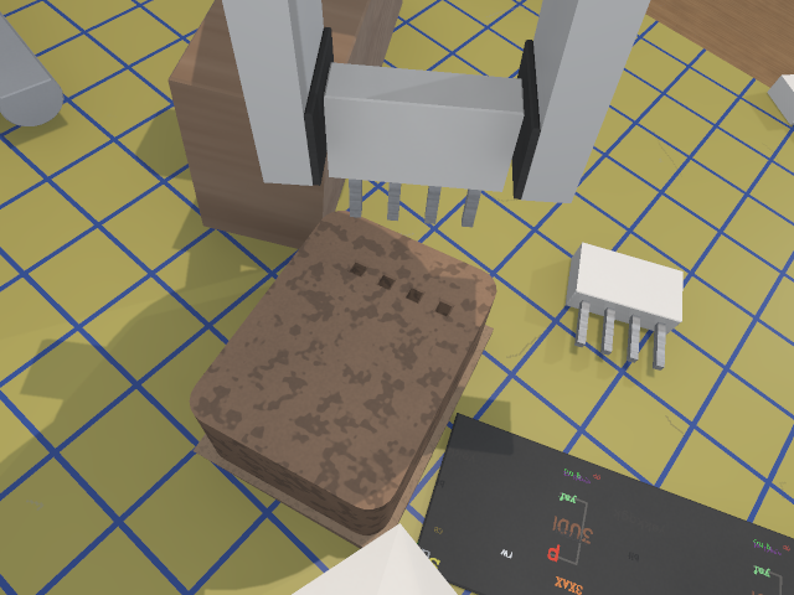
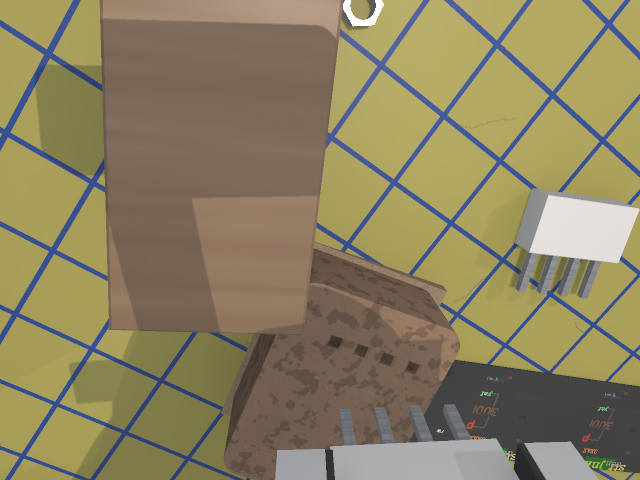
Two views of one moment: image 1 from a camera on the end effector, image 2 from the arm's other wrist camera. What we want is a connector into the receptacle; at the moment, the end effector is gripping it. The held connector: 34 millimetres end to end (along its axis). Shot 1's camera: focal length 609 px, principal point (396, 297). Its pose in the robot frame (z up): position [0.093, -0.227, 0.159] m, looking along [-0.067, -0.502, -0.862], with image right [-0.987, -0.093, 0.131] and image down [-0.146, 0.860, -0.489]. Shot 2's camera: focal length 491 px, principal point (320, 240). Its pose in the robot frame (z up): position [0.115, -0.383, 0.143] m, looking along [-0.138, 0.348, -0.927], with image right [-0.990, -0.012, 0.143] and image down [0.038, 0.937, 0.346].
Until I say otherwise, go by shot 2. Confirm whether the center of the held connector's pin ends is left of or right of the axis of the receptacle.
Right

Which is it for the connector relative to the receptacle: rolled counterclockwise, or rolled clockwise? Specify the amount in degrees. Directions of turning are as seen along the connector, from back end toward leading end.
23.1 degrees counterclockwise

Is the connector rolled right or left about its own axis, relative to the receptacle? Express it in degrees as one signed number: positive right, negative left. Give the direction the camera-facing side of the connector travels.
-23.1

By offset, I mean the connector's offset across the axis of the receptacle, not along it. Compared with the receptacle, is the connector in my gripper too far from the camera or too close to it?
It's too close to the camera.

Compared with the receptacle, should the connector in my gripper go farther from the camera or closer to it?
It should go farther from the camera.
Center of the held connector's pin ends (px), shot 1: (411, 217)
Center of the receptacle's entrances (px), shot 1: (400, 287)
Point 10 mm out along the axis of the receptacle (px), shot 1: (402, 264)
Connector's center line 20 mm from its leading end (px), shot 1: (418, 149)
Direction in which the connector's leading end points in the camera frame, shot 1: [-0.05, 0.53, 0.85]
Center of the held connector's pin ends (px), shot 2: (397, 411)
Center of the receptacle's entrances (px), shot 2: (374, 356)
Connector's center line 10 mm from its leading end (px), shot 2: (406, 442)
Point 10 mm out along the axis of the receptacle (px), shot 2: (380, 377)
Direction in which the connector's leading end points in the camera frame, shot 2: [-0.06, -0.32, 0.95]
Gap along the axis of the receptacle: 25.6 mm
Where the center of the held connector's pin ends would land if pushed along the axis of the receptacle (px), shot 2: (377, 351)
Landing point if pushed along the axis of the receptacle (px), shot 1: (403, 282)

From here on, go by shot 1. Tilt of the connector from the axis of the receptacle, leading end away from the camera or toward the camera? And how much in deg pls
0.1 degrees toward
